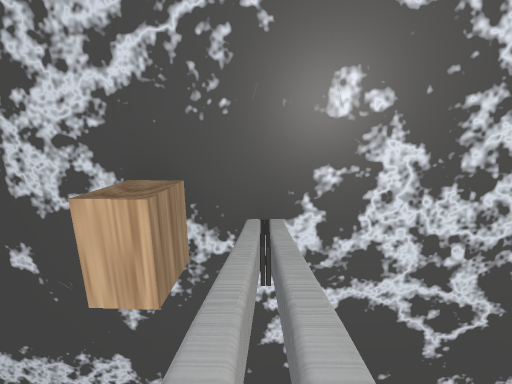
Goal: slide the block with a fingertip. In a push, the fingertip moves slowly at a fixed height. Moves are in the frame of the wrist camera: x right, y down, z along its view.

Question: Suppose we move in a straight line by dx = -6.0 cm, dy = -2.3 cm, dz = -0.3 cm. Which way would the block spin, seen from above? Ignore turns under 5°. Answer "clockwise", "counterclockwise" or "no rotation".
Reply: counterclockwise
